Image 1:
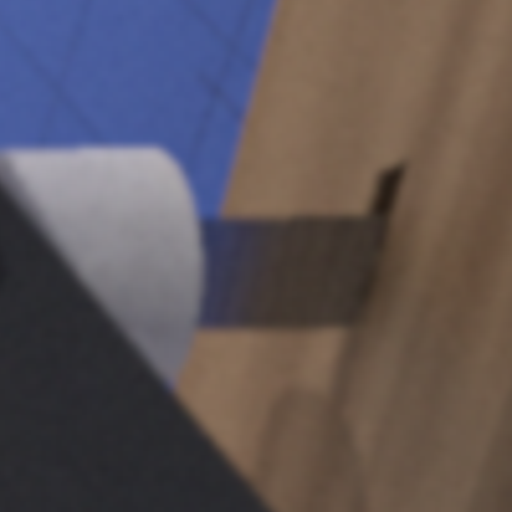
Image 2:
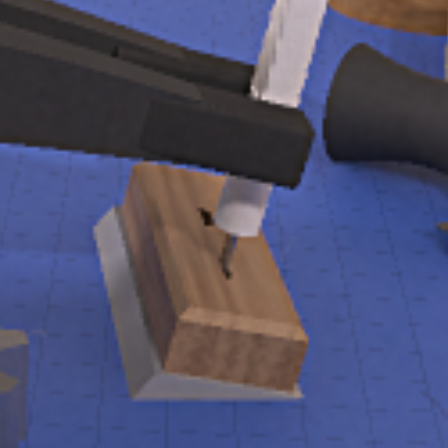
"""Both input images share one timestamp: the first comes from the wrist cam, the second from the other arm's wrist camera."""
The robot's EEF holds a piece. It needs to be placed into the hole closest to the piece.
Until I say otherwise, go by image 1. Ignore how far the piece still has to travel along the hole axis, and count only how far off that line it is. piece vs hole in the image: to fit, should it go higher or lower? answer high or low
high
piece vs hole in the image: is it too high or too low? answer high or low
low
